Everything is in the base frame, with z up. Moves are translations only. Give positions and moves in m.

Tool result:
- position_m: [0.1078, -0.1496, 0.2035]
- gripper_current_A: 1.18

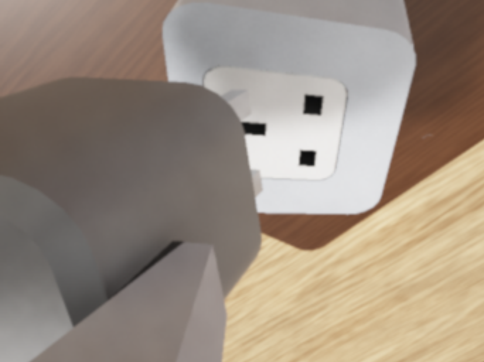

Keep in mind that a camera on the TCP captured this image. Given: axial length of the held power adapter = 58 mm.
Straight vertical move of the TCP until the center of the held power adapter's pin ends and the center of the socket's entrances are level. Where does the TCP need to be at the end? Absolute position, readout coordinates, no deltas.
[0.1078, -0.1496, 0.1917]

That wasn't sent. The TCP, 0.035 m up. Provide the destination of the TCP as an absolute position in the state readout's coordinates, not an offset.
[0.1078, -0.1496, 0.2385]
